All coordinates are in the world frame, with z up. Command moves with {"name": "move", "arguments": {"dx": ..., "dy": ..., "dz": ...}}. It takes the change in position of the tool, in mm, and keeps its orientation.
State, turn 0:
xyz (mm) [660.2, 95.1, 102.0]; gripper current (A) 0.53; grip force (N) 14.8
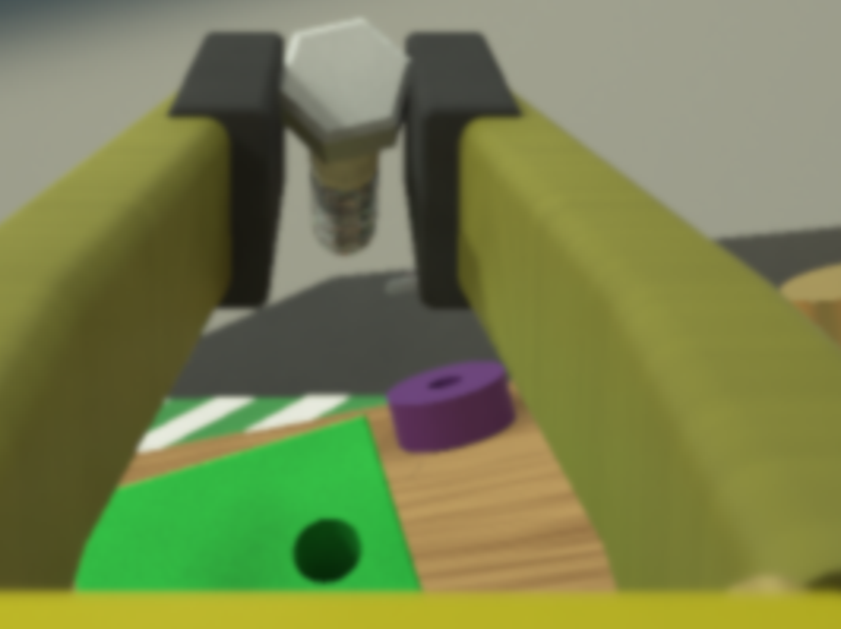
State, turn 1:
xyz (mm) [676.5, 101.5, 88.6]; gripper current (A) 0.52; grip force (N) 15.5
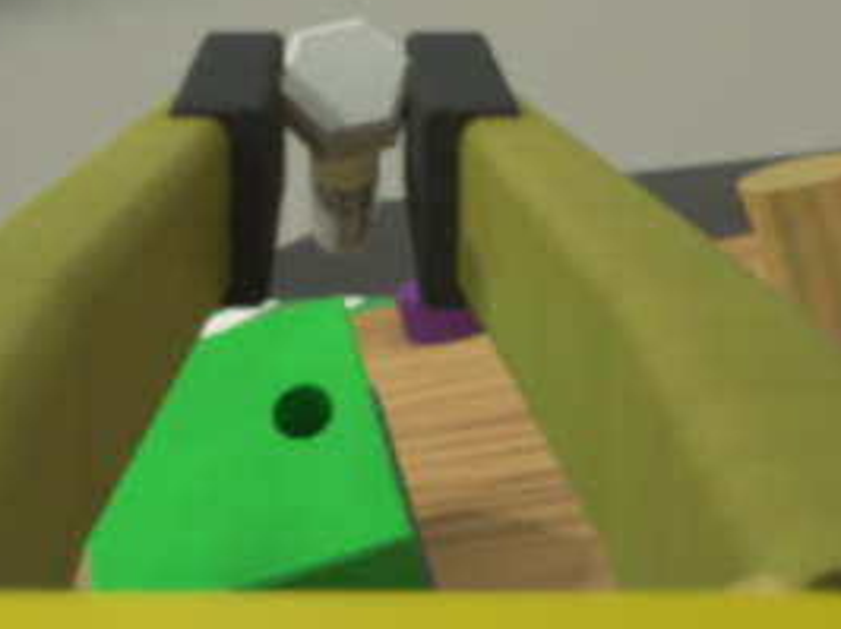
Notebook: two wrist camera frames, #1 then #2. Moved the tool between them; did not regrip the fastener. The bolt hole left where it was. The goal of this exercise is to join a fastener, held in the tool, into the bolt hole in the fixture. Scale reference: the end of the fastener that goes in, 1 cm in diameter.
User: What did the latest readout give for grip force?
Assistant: 15.5 N

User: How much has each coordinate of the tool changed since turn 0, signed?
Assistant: [16.3, 6.4, -13.4]
